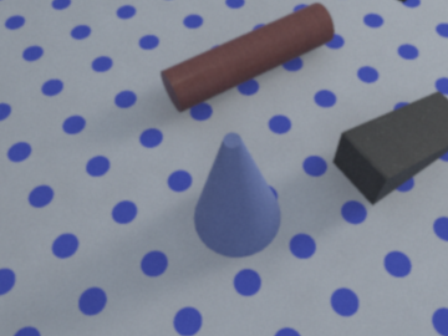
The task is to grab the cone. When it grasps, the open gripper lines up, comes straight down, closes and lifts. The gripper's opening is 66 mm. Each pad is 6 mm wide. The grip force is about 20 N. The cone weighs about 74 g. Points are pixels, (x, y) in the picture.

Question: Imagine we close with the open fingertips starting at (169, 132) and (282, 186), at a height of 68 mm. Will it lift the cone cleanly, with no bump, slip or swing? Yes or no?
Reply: Yes
